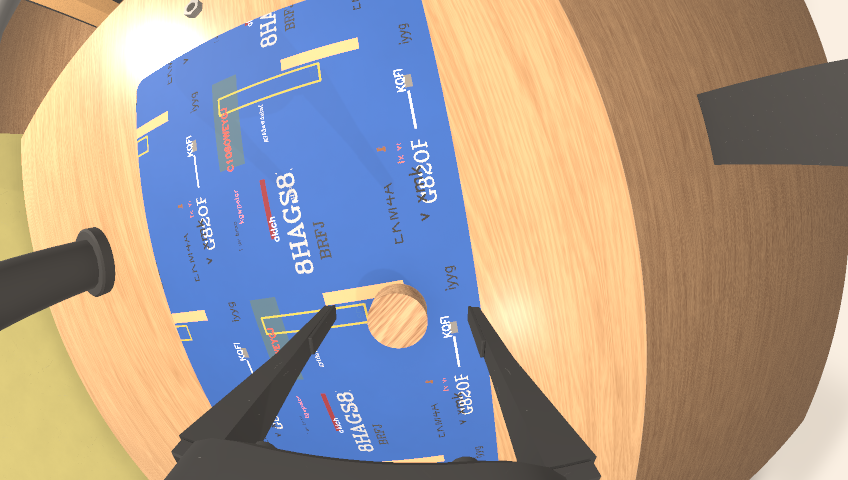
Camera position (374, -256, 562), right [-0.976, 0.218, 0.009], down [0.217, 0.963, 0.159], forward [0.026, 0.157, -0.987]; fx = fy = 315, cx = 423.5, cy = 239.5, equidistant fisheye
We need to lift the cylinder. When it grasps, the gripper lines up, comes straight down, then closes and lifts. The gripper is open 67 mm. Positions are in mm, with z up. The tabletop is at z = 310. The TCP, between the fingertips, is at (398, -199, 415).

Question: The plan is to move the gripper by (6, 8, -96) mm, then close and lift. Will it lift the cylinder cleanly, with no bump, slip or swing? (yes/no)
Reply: no

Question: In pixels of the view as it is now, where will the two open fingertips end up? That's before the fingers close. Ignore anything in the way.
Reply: (362, 278) and (444, 278)

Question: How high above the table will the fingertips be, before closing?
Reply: 9 mm
